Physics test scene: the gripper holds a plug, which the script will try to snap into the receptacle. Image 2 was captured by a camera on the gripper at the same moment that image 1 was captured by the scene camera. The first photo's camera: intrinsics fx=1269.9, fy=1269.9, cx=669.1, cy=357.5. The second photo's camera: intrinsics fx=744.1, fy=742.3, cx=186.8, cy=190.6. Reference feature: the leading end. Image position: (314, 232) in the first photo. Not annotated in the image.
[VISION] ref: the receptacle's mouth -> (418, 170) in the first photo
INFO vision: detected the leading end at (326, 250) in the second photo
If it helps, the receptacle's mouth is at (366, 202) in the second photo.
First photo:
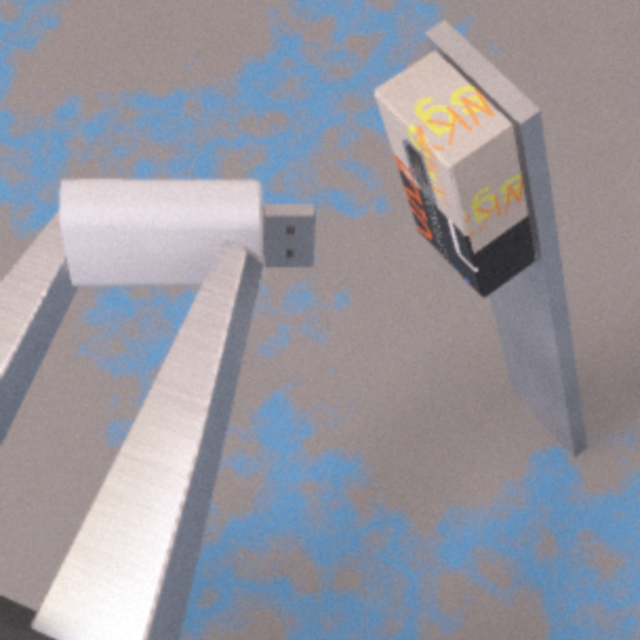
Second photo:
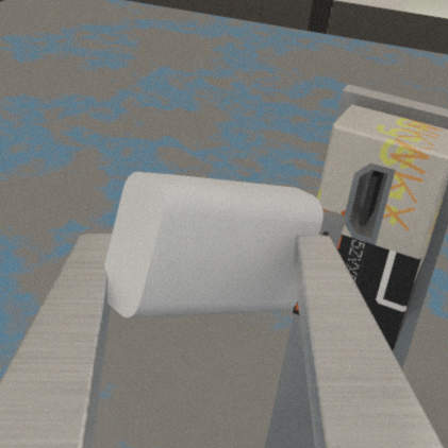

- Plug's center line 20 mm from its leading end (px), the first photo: (197, 233)
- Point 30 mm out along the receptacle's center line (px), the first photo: (285, 260)
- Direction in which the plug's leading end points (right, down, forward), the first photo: [0.95, -0.04, 0.32]
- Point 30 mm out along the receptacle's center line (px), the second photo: (322, 272)
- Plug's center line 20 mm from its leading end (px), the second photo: (242, 247)
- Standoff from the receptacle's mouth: 22.7 mm
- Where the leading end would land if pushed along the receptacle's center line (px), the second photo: (359, 200)
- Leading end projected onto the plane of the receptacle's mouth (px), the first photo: (413, 165)

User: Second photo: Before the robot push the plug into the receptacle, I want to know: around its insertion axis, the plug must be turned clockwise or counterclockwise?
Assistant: Clockwise

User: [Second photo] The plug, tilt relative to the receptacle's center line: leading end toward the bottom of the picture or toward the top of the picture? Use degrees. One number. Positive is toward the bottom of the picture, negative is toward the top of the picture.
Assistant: 19

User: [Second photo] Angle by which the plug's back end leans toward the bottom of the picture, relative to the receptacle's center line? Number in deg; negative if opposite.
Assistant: -19

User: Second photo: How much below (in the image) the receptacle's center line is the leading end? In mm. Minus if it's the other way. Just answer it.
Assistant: -0.2
